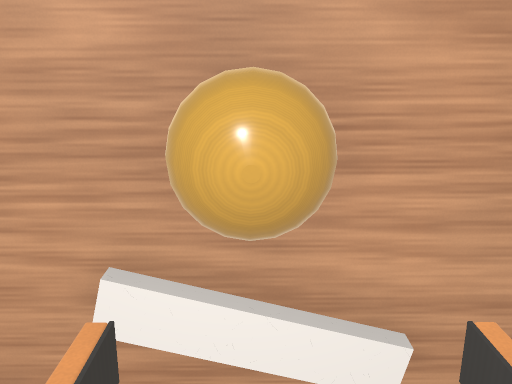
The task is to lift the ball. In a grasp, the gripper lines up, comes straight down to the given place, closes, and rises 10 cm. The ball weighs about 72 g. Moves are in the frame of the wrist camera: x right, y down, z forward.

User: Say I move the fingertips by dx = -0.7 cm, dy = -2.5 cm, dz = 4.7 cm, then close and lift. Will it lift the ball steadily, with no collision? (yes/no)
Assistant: no
